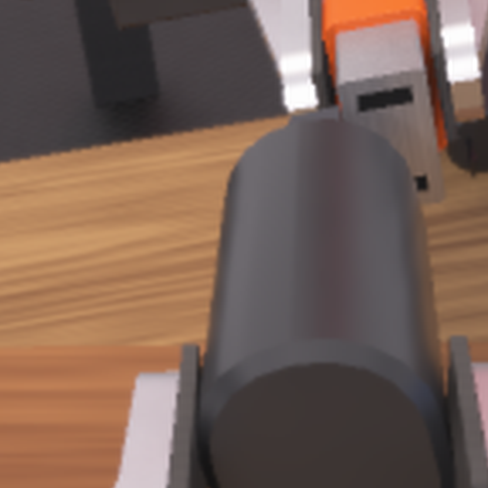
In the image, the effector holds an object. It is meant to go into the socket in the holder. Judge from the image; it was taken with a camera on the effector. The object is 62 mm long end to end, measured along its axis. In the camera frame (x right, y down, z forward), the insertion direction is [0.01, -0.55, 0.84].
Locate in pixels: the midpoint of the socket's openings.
(392, 144)
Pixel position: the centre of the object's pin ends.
(327, 159)
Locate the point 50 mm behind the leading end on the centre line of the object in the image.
(327, 393)
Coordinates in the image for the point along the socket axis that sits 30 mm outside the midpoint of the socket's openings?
(406, 263)
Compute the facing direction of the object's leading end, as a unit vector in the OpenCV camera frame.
[0.01, -0.55, 0.83]
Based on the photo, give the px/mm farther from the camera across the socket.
7.1
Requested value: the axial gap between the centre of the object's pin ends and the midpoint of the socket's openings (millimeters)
2.2 mm
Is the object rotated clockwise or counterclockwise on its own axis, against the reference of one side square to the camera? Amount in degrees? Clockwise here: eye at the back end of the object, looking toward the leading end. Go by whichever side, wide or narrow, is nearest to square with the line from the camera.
counterclockwise, 13°
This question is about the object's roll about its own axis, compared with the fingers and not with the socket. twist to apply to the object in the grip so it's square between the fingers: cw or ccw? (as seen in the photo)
cw
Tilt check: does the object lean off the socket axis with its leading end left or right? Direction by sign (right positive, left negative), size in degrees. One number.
1
